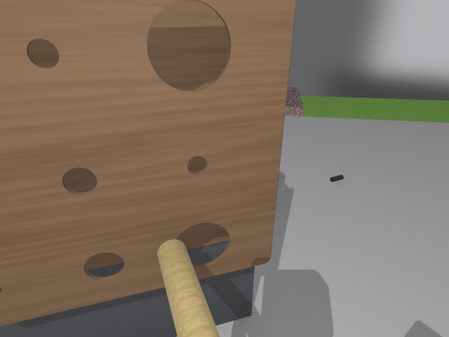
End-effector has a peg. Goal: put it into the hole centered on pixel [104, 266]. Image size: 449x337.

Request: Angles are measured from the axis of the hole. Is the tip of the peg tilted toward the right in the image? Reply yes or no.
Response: no

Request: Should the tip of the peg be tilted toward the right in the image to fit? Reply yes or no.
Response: yes

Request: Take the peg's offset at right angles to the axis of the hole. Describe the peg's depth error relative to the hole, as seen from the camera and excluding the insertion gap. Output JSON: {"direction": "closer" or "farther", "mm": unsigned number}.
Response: {"direction": "closer", "mm": 7.7}

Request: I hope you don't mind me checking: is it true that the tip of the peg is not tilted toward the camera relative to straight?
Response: Yes

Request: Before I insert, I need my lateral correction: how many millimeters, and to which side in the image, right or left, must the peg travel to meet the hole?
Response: 29.1 mm, left
